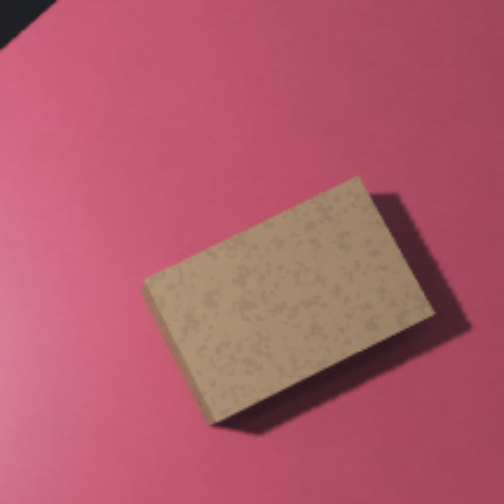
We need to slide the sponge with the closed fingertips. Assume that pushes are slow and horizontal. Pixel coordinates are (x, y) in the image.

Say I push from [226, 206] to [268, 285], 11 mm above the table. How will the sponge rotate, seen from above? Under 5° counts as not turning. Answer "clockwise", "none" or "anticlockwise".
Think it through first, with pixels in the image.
In the image, it goes mostly down.
The center of mass is at [281, 302].
The push's line passes through the center of mass.
Pushing down, through the center of mass, slides it with almost no turn.
Answer: none
